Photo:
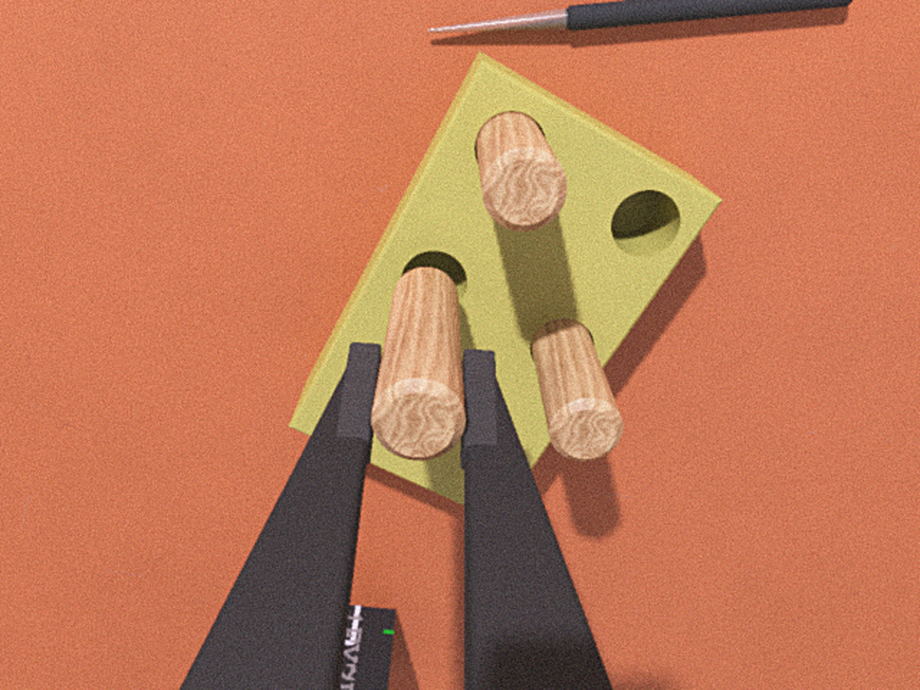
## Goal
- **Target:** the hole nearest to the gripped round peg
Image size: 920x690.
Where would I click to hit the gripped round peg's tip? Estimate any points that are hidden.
[425, 296]
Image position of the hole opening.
[434, 282]
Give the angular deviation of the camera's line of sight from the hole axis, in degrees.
20.7
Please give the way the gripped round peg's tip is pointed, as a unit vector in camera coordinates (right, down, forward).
[-0.01, -0.39, 0.92]
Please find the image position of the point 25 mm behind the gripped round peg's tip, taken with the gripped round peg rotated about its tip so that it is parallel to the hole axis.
[421, 333]
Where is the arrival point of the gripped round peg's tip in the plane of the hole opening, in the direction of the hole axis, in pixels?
[427, 283]
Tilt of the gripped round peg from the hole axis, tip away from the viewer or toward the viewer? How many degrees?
2.2 deg away
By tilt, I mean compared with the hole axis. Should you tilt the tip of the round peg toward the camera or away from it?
toward
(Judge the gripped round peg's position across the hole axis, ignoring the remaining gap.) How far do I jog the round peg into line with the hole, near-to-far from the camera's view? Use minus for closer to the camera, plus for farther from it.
-0.7 mm
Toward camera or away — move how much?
0.7 mm toward the camera.
